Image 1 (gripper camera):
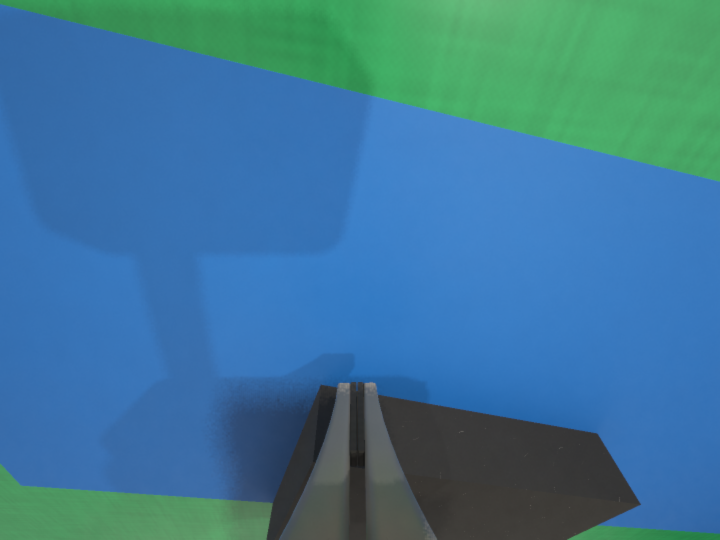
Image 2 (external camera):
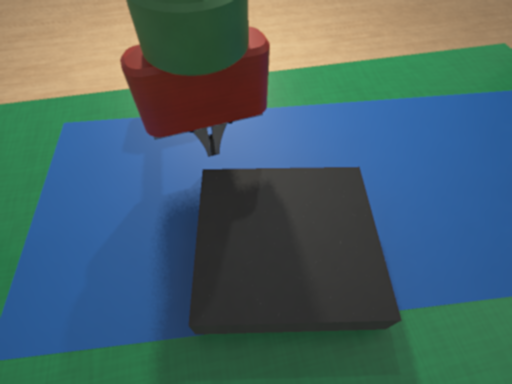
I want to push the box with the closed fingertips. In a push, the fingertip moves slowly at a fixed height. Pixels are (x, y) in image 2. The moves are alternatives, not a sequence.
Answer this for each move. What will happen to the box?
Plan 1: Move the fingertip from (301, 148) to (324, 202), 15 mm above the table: It slides, and turns clockwise by about 15° (seen from above).
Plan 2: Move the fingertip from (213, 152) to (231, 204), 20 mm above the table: It slides, and turns counterclockwise by about 15° (seen from above).
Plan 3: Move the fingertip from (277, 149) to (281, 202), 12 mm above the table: It slides along with almost no turn.
